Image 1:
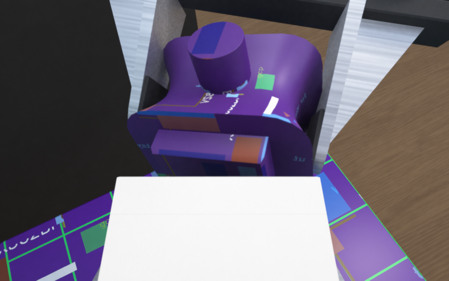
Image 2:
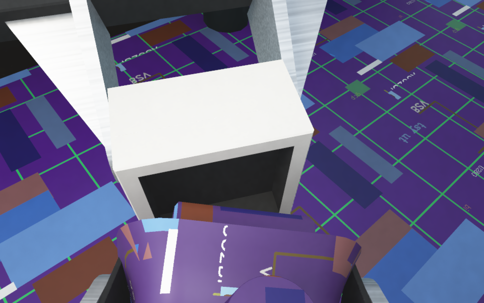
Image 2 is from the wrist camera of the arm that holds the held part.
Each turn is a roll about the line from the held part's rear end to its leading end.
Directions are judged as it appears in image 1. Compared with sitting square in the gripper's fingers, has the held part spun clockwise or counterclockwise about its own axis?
Counterclockwise
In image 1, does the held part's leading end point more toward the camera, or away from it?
Toward
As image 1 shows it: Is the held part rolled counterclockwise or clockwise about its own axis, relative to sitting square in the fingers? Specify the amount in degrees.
Counterclockwise, 13.0°
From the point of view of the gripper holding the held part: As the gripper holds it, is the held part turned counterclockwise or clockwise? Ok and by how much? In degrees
Clockwise, 13.0°
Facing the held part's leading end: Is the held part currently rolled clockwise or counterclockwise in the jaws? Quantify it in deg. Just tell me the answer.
Counterclockwise, 13.0°
